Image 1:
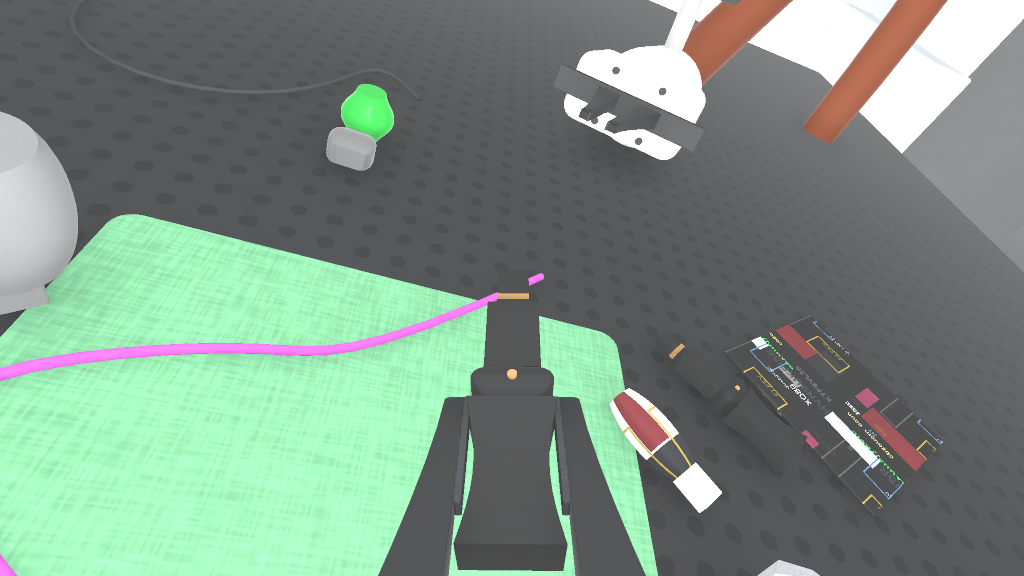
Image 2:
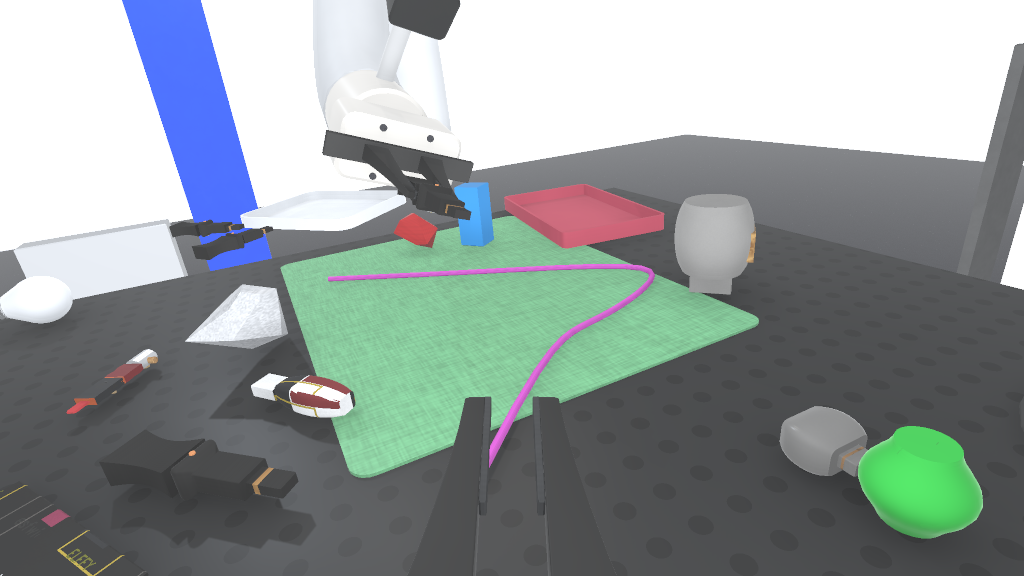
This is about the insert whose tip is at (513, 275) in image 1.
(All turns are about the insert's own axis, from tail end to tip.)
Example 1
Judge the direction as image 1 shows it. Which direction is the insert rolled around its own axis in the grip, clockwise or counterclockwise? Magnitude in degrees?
0°
